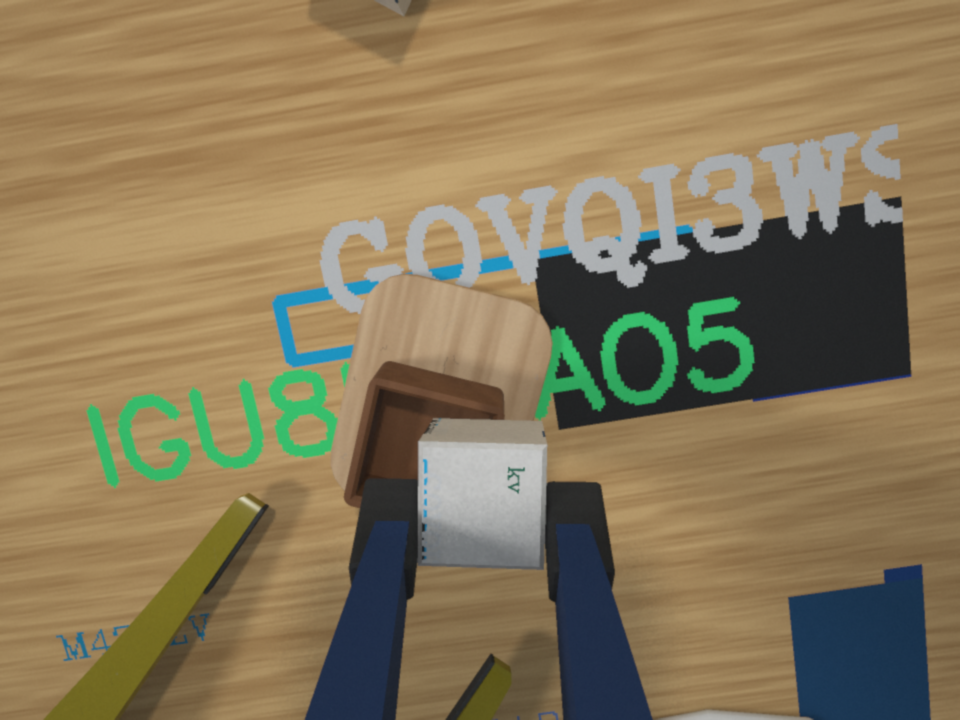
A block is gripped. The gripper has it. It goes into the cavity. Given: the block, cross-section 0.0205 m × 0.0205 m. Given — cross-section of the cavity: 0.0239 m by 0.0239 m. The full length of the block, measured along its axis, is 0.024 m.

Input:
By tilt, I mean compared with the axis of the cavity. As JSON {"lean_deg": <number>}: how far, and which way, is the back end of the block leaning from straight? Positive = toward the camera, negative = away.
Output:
{"lean_deg": 7}
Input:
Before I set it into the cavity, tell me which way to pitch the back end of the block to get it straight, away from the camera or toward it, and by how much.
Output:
Away from the camera by 7°
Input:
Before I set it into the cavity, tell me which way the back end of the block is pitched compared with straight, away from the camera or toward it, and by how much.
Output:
Toward the camera by 7°
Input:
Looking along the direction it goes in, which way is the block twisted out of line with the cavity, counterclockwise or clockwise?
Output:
It's twisted 13° counterclockwise out of line.
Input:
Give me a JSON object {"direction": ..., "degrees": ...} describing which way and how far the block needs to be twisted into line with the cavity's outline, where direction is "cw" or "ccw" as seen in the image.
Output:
{"direction": "cw", "degrees": 13}
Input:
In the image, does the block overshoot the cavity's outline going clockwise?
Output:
No.
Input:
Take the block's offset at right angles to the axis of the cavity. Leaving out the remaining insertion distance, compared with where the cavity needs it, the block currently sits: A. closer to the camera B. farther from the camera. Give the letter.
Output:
A
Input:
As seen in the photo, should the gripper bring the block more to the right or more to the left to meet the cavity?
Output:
It should bring it more to the left.
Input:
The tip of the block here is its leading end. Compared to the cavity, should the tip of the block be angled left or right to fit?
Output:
Left.
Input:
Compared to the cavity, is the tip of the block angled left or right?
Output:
Right.
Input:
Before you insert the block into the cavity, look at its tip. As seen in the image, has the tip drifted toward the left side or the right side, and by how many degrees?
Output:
The right side, 2 degrees
